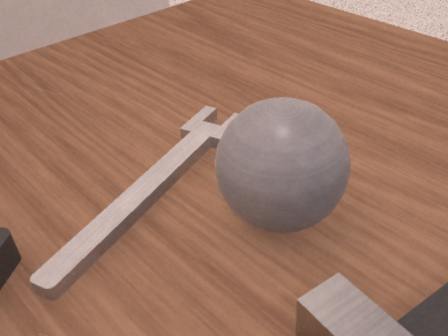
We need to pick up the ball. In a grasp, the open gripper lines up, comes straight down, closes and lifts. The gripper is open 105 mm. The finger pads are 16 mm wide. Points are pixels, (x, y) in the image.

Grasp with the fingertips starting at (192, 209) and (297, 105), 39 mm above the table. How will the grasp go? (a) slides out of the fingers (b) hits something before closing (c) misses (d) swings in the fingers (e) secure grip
e
